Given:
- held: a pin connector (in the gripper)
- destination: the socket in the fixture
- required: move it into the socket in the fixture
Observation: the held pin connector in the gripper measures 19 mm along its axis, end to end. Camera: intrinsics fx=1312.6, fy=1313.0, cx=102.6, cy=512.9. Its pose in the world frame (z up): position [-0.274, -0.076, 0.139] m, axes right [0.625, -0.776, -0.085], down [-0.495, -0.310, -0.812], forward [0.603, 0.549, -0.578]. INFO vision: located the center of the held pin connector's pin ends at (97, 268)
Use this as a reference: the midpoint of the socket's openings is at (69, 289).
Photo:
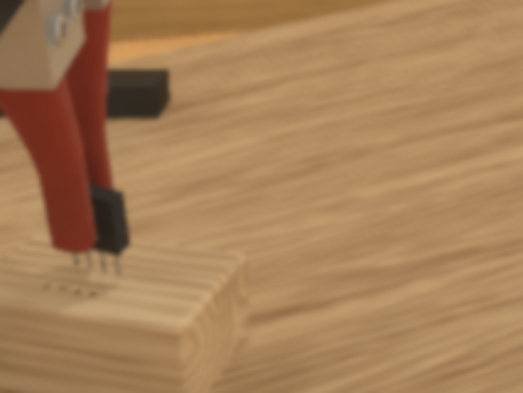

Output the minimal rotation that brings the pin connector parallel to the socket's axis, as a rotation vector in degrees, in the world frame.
[-4, 10, 0]
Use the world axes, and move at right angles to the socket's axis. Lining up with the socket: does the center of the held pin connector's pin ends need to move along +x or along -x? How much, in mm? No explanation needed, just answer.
-x, 6.5 mm
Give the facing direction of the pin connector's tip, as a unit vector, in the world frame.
[0.17, 0.07, -0.98]
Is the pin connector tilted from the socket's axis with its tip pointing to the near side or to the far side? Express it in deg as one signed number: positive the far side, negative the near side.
10
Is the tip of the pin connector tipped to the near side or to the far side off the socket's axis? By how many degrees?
far side, 10 degrees
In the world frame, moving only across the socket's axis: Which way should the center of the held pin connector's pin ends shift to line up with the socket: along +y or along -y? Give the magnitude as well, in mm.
+y, 2.5 mm
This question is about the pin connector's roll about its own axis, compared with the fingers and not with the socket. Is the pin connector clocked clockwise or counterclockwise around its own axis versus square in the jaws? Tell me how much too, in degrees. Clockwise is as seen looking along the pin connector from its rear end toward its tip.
clockwise, 15 degrees
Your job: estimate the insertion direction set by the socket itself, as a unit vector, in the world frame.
[0.00, 0.00, -1.00]
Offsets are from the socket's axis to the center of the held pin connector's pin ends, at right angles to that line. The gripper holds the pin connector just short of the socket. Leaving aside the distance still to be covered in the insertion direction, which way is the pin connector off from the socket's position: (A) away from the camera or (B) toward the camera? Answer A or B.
A
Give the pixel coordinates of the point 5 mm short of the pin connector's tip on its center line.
(94, 248)
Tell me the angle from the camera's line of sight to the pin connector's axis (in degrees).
55 degrees
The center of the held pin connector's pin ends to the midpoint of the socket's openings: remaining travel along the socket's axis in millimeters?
2.6 mm
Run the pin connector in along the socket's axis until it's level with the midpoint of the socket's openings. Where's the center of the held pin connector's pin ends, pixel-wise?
(99, 280)
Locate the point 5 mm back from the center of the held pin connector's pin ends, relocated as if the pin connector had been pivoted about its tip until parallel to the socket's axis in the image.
(95, 246)
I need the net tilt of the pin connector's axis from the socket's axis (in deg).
11 degrees
